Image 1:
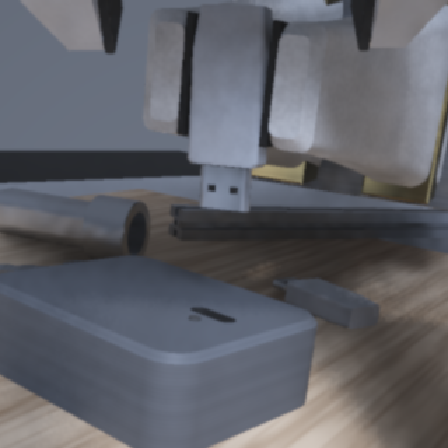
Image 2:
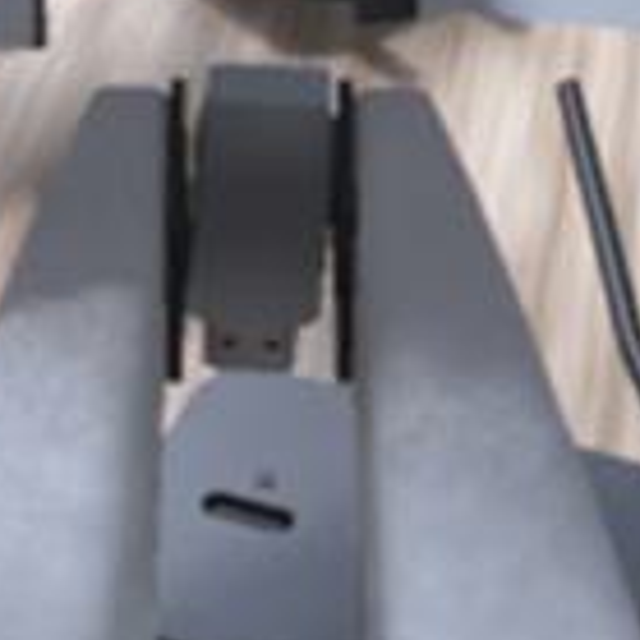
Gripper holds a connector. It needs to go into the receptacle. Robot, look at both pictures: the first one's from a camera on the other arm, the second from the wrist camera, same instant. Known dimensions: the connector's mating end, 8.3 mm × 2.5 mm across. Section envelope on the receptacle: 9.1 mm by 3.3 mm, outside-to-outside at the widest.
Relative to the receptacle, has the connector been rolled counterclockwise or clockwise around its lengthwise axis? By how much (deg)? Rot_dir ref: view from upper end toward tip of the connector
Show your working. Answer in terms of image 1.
Across its tip, its midline runs from (200, 207) to (248, 212)
Matched to the receptacle, that would run from (204, 206) to (243, 213)
So it's rolled about 21° counterclockwise
Answer: Counterclockwise, 21 degrees
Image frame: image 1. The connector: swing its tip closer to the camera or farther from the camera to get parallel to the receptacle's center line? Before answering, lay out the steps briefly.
If it were straight, the connector would be seen about 80° from end-on
It's seen about 83° from end-on
Its upper end leans 83 - 80 = 3° farther from the camera, so its tip points closer to the camera
Answer: Farther
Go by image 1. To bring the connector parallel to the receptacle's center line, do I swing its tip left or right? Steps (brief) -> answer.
Tip at (224, 209)
20 mm back along its center line: (232, 76)
If it were straight, that would be at (237, 77)
The difference has a component of 5.6 px left
At about 6.66 px/mm, that's 5.6 / 6.66 = 0.8 mm
Its upper end leans asin(0.8 / 20) = 2° that way, so its tip points right
Answer: Left
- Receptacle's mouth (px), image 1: (213, 314)
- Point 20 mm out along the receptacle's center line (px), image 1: (225, 194)
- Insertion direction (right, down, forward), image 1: [-0.11, 0.94, 0.33]
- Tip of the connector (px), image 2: (248, 363)
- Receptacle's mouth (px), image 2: (248, 511)
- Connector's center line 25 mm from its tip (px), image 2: (266, 132)
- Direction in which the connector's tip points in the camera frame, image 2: [-0.06, 0.78, 0.63]
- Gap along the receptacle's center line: 17.5 mm
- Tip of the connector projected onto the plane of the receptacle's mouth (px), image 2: (247, 510)
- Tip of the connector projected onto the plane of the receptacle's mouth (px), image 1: (212, 315)
